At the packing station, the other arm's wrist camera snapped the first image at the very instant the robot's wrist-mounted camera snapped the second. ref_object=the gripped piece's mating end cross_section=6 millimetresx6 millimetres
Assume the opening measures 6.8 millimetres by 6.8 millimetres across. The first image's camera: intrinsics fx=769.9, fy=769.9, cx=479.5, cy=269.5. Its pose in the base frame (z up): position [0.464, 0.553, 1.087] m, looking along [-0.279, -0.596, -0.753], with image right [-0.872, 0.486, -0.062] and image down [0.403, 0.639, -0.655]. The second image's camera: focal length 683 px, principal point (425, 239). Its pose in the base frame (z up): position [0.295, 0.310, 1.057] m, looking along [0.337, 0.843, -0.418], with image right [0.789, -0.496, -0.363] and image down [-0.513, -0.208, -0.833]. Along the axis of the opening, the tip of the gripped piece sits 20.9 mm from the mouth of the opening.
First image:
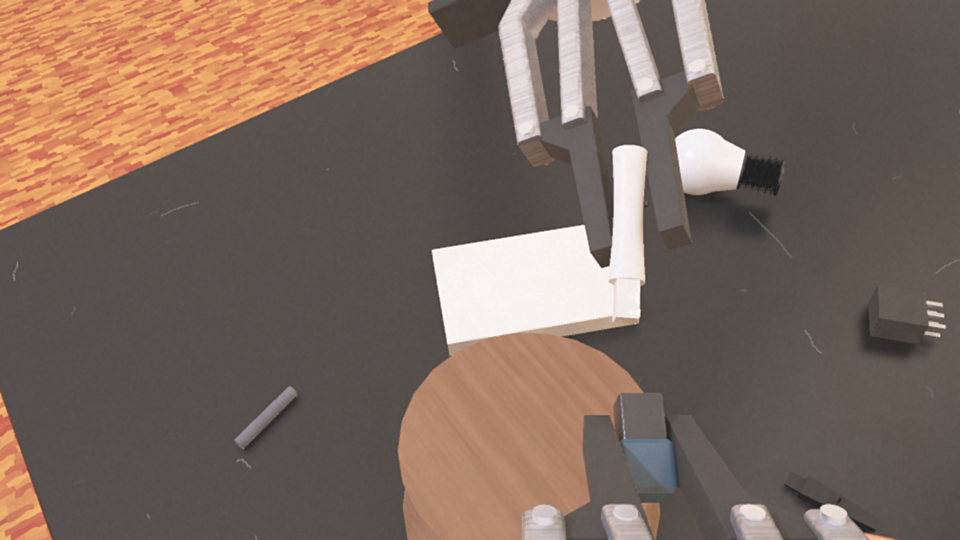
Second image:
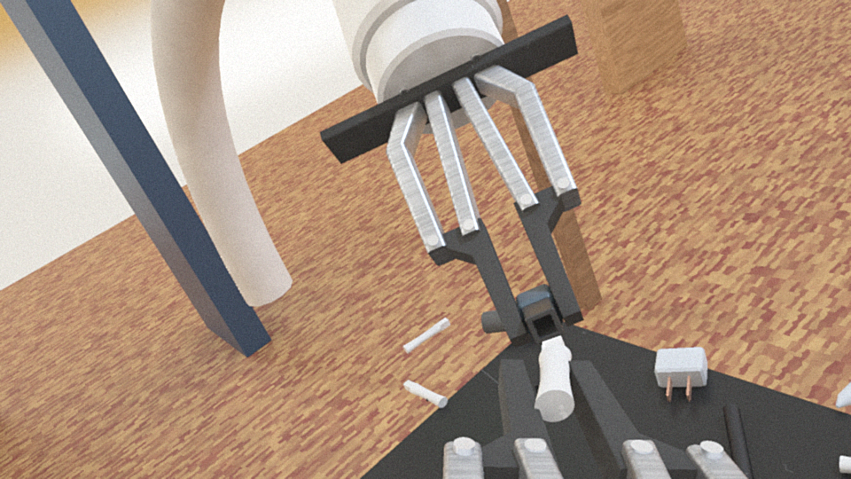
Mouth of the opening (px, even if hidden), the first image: (636, 399)
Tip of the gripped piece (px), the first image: (625, 320)
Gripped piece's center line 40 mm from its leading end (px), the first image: (629, 180)
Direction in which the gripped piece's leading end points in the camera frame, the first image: [-0.09, 0.94, -0.33]
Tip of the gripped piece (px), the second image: (555, 347)
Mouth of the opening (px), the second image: (544, 326)
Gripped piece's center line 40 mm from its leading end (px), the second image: (554, 392)
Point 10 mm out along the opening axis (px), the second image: (548, 337)
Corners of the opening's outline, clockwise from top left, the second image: (531, 321), (550, 314), (558, 331), (539, 339)
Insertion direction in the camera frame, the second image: [0.05, -0.23, 0.97]
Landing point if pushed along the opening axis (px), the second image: (547, 323)
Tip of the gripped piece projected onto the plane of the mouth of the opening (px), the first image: (633, 398)
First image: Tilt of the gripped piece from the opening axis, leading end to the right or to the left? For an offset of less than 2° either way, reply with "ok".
Left
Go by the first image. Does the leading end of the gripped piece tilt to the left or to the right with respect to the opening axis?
Left
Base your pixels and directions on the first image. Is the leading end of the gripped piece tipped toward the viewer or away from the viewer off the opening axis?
Away
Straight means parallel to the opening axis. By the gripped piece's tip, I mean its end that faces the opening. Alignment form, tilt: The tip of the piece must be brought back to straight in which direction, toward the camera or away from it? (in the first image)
The tip must be brought back 7° toward the camera.
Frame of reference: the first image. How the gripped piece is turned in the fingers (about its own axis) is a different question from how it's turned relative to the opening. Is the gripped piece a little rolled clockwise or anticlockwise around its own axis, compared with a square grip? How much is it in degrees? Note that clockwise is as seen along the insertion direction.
Anticlockwise, 24°
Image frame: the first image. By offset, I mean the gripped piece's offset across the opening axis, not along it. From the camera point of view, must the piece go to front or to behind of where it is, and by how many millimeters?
To behind, 0.8 mm
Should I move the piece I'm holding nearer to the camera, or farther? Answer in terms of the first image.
I should move it farther.
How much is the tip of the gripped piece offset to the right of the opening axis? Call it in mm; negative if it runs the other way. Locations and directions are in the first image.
-0.9
